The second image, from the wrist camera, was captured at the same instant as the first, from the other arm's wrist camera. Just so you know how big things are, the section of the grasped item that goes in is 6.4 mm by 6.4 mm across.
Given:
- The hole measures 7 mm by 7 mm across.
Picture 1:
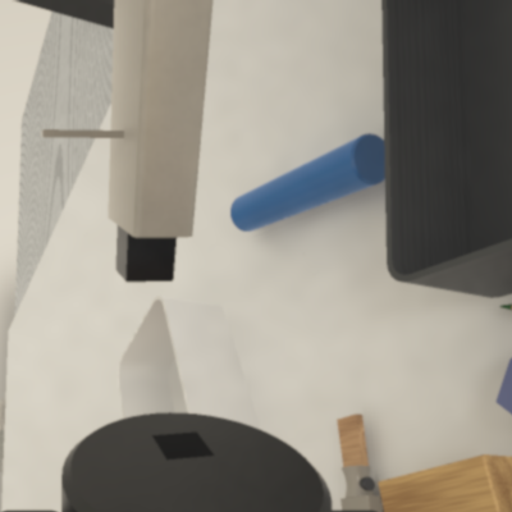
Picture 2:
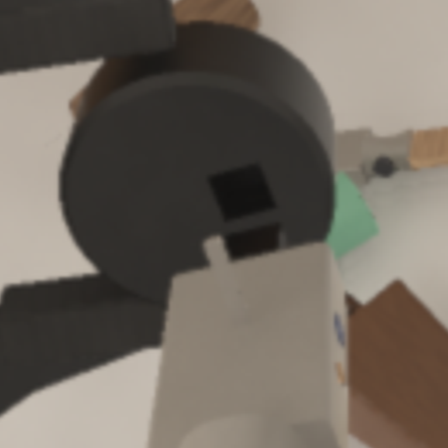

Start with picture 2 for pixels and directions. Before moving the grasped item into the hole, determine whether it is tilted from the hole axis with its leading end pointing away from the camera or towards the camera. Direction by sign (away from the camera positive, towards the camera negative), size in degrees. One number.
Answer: 0

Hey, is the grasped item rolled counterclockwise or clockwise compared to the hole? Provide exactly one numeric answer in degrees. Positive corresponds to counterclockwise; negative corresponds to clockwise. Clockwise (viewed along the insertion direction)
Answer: -2

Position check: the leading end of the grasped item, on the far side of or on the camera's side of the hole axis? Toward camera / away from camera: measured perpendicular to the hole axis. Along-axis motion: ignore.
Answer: camera's side

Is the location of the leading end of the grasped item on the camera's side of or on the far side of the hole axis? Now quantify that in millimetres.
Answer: 7.3 mm to the camera's side

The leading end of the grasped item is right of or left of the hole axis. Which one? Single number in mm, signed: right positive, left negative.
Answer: +2.8

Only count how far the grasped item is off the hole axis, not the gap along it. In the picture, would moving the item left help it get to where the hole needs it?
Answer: Yes
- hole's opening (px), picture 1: (182, 445)
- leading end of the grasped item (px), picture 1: (143, 276)
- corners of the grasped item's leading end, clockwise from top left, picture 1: (115, 271), (160, 270), (173, 281), (125, 282)
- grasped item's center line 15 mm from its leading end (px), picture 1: (150, 157)
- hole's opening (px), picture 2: (241, 192)
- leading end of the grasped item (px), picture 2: (261, 251)
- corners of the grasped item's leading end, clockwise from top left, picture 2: (224, 233), (280, 220), (297, 268), (241, 281)
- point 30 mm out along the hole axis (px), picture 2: (227, 339)
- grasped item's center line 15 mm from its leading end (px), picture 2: (255, 335)
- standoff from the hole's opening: 23.6 mm
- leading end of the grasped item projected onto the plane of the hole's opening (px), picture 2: (268, 144)
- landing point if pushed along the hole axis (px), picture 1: (135, 430)

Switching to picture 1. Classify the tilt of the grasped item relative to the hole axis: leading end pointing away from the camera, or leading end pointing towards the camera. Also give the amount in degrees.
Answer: 0°

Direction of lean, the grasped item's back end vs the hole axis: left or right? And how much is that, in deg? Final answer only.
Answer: 0°

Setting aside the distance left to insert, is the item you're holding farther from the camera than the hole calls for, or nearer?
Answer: Farther

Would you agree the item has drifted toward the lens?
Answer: No
